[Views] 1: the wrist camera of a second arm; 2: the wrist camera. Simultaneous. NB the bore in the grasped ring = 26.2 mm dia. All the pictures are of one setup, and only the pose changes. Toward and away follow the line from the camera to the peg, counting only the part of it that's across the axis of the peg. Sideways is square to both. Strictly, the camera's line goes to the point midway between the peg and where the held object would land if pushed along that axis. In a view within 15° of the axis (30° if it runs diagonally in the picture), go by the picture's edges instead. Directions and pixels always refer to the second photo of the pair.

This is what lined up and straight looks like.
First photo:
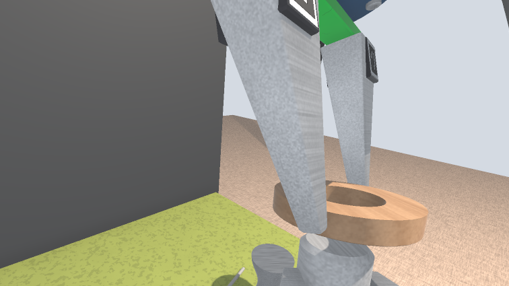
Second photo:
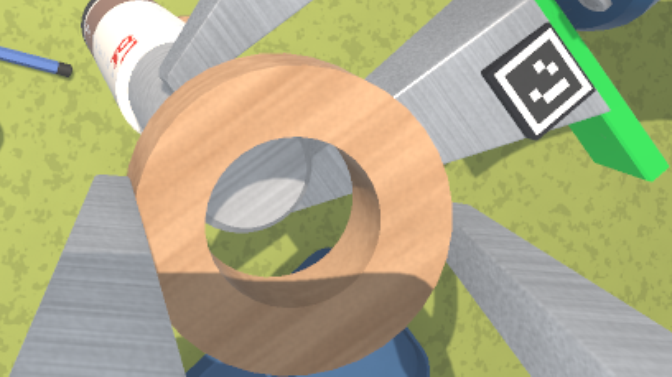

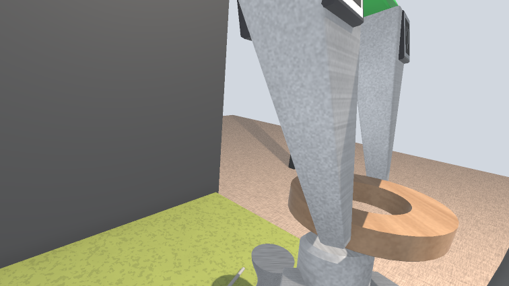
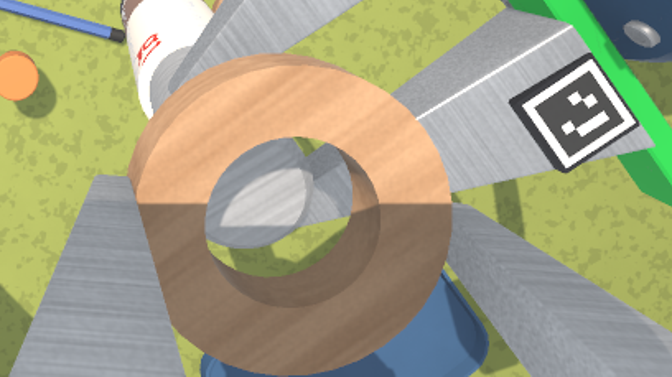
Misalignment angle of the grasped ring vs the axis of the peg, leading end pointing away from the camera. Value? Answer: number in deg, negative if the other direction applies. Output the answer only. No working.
1
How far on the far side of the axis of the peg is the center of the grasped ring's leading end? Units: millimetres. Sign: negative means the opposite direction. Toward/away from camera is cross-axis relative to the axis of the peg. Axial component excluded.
-5.0
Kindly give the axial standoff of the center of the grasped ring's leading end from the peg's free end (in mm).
12.0 mm

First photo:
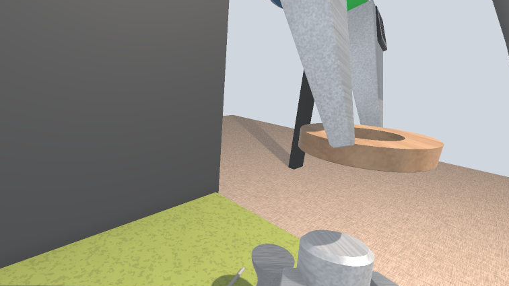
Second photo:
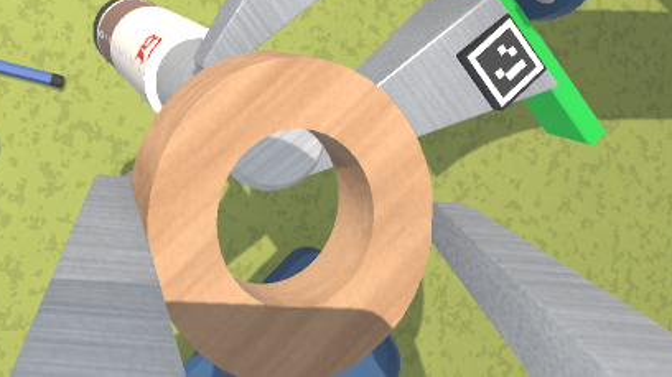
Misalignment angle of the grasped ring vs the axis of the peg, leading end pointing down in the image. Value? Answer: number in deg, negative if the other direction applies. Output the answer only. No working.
5
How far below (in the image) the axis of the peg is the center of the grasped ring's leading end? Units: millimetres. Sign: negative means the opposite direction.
-1.4
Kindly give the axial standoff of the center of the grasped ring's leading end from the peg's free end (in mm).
32.3 mm
